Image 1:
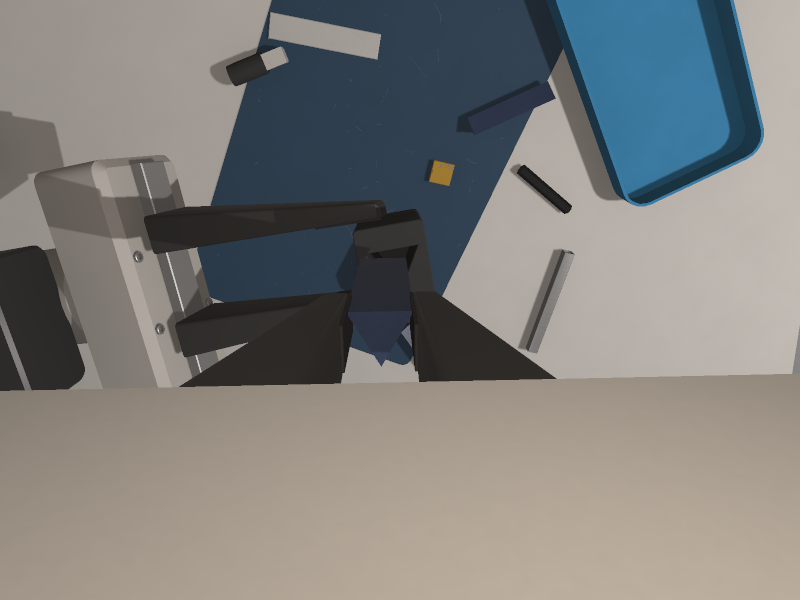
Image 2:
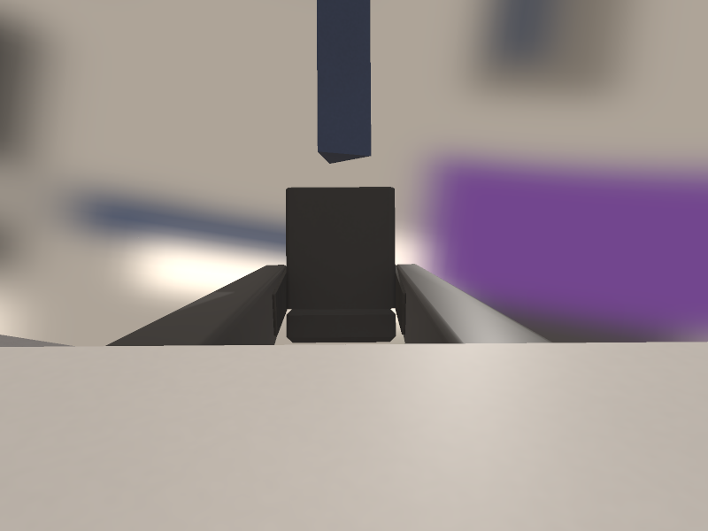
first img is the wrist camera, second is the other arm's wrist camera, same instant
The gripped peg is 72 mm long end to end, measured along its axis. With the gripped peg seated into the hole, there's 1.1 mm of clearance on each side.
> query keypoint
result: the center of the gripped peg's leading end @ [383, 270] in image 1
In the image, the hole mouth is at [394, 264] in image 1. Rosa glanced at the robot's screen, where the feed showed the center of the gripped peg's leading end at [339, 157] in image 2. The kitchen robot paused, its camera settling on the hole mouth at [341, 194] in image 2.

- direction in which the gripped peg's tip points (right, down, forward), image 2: [0.01, 1.00, -0.01]
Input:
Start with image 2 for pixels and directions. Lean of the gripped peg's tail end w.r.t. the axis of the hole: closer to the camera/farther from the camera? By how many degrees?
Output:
0 degrees
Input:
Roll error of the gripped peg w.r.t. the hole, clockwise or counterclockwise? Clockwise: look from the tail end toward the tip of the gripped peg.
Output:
clockwise
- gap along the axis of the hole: 10.5 mm
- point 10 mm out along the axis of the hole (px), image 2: [340, 161]
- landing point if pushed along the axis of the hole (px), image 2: [339, 192]
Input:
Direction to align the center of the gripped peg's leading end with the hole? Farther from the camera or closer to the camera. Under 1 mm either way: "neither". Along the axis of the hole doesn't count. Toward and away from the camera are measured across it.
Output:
farther
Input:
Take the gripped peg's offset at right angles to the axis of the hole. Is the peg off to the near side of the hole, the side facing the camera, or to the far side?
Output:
near
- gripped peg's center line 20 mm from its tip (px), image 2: [339, 90]
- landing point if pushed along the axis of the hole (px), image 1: [383, 265]
